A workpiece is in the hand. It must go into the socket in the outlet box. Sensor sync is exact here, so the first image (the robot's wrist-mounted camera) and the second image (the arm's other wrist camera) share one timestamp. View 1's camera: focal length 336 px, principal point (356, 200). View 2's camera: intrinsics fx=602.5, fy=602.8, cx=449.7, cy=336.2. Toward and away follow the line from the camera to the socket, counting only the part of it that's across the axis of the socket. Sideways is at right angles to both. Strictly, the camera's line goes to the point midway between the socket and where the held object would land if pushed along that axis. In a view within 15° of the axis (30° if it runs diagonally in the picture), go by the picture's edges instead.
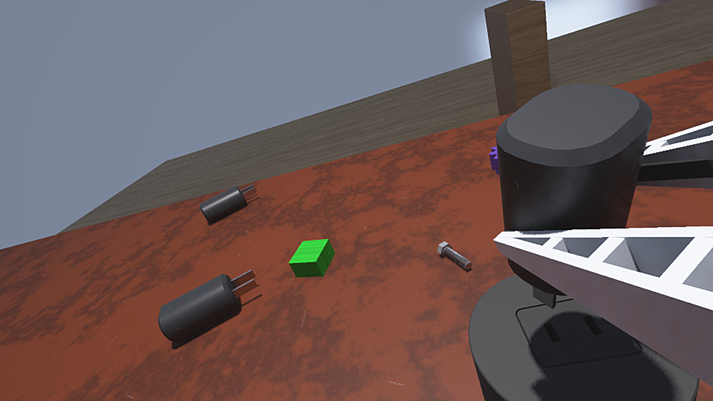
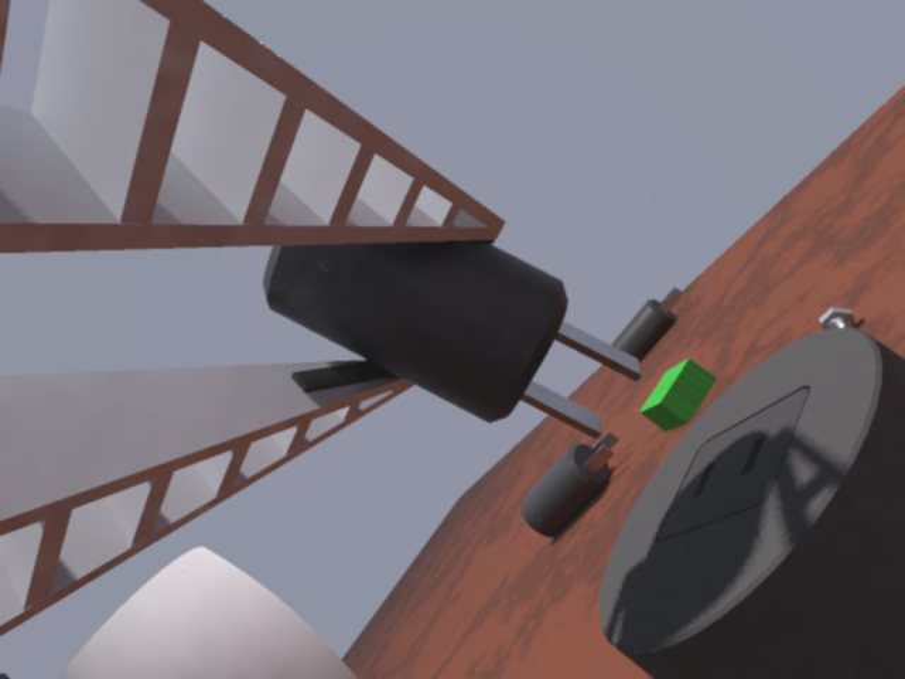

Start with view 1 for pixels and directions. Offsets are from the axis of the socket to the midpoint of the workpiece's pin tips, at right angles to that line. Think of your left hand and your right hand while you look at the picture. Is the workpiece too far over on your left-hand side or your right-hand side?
It's too far over on the left-hand side.
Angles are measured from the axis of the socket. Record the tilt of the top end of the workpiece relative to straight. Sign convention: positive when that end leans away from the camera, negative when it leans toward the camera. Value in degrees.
-11°
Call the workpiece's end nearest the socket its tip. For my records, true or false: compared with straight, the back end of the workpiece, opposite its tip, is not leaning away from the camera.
True
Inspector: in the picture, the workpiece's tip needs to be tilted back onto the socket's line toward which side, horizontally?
Right
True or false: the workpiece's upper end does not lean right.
false
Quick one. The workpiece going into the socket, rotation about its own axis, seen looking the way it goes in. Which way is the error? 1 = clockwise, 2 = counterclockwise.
2
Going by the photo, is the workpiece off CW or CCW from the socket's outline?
It's off 34° CCW.
